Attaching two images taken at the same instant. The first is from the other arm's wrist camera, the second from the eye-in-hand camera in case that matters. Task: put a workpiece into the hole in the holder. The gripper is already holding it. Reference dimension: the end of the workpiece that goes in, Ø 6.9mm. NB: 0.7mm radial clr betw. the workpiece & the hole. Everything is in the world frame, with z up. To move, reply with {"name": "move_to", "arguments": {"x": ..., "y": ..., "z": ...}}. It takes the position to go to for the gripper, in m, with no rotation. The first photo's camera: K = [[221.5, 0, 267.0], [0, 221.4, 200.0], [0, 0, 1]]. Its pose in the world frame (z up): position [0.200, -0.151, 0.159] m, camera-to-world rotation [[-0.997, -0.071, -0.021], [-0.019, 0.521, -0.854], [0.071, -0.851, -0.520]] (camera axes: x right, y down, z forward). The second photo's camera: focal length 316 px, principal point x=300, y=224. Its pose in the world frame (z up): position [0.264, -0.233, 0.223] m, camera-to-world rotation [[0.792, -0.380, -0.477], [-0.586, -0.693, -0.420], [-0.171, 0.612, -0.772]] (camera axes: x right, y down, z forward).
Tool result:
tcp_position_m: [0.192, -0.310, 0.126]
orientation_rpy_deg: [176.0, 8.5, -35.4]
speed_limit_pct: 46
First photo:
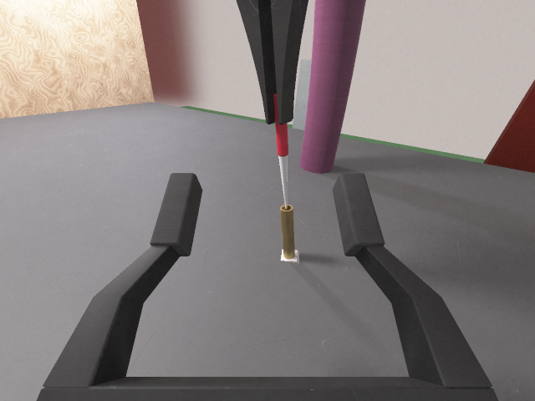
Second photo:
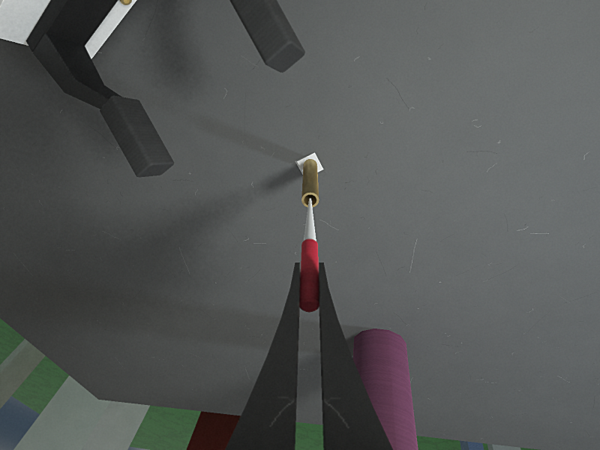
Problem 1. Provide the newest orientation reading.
[176.0, 8.5, -35.4]
